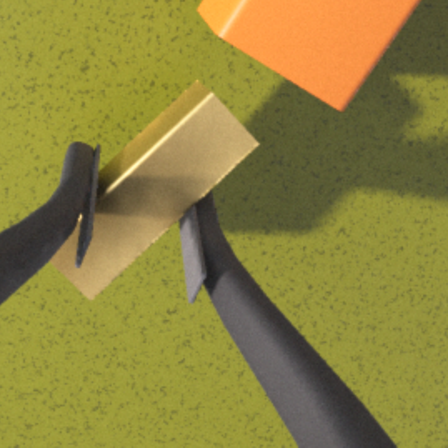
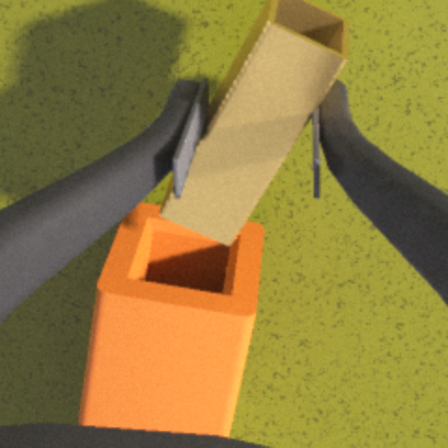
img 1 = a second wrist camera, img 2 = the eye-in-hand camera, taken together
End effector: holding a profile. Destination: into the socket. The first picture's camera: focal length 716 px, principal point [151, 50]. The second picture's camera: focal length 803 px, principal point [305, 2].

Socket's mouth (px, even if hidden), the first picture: [265, 57]
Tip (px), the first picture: [227, 111]
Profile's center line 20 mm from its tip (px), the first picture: [156, 176]
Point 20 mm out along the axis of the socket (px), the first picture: [212, 135]
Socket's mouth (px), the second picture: [187, 254]
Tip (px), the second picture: [201, 205]
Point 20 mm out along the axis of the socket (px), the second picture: [203, 169]
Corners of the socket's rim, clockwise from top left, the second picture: [154, 223], [232, 237], [223, 288], [138, 274]
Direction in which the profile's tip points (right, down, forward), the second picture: [-0.46, 0.79, 0.40]
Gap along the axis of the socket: 13 mm
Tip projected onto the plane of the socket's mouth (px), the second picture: [191, 262]
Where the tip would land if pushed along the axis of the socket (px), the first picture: [263, 57]
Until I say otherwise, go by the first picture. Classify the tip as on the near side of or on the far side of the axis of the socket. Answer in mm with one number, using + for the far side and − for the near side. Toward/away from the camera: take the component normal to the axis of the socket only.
-3
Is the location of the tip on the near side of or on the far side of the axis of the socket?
Near side
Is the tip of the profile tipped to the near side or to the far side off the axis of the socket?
Far side
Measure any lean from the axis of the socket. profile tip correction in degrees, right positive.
-13
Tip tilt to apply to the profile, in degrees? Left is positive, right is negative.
+13°
